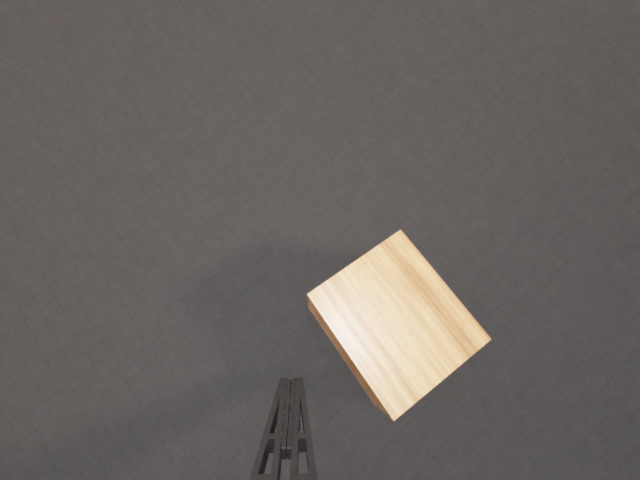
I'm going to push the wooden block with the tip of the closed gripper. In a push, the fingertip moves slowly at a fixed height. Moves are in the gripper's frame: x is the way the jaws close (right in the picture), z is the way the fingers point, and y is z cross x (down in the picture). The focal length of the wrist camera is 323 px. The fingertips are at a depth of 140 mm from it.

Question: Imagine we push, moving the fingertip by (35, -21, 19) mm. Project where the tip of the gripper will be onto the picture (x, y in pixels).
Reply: (368, 314)

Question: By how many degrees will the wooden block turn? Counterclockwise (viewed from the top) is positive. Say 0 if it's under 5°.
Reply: -16

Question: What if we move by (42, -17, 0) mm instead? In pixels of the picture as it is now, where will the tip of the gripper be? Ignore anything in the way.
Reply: (391, 350)

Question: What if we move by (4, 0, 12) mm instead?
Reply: (302, 361)

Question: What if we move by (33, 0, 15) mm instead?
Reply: (361, 357)
